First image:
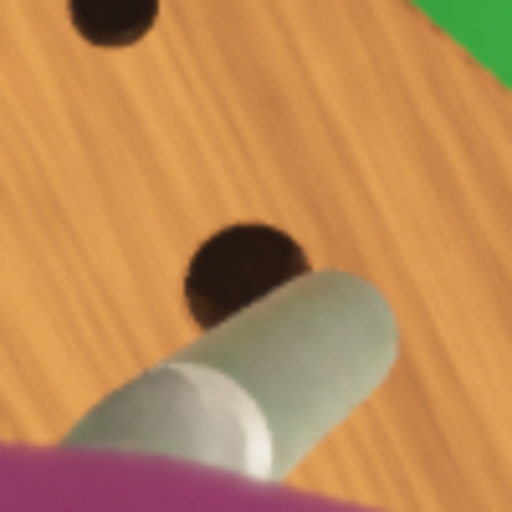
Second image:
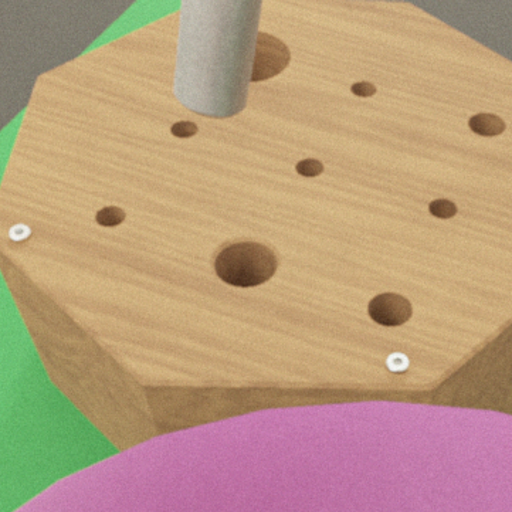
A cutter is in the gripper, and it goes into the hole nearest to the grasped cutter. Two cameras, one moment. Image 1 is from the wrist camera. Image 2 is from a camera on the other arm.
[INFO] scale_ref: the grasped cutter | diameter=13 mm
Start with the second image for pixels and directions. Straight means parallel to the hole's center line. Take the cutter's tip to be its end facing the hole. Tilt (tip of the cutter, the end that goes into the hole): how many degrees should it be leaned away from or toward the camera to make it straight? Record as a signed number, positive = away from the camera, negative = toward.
7°
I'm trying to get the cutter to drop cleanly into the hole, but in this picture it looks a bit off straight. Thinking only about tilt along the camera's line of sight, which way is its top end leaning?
Away from the camera
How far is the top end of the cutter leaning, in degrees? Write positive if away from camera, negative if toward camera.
+7°
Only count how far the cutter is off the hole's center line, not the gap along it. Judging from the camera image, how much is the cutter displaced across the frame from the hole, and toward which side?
3.2 mm toward the left
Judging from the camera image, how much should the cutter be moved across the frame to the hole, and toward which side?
3.2 mm toward the right
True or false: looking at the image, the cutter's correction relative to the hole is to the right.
True
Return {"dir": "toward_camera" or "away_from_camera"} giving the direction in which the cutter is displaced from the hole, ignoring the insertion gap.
{"dir": "toward_camera"}
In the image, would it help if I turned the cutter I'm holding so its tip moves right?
Yes
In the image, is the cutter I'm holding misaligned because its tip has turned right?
No
